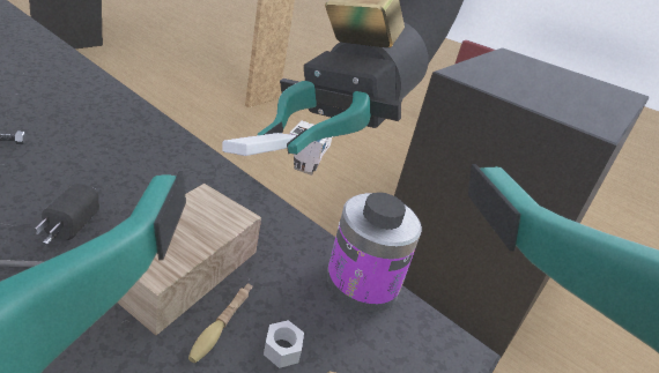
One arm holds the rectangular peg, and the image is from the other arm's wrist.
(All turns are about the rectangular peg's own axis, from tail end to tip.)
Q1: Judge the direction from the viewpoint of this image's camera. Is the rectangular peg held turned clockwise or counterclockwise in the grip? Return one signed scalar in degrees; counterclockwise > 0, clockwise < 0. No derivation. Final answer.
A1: 7.1
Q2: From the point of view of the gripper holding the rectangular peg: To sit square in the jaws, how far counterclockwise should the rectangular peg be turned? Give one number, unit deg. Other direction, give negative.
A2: 7.1
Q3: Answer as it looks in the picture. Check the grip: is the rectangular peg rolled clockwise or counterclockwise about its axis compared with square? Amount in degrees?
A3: 7.1° counterclockwise
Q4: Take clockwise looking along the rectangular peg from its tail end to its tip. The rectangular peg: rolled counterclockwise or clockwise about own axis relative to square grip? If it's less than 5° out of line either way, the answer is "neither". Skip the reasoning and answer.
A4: Clockwise
